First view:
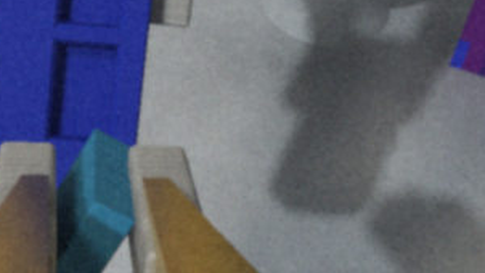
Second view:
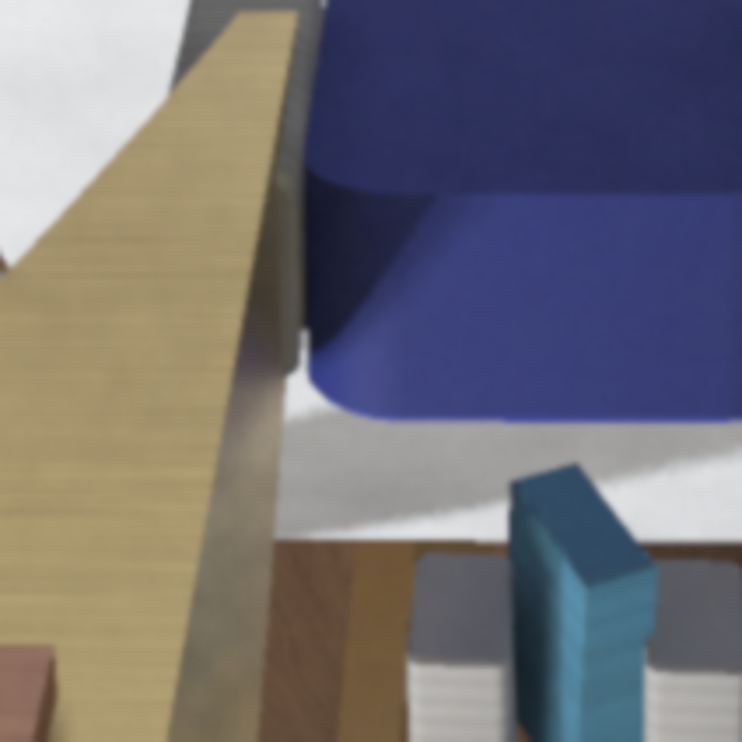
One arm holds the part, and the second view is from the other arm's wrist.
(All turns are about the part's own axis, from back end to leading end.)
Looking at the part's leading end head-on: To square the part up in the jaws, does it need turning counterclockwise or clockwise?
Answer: Clockwise
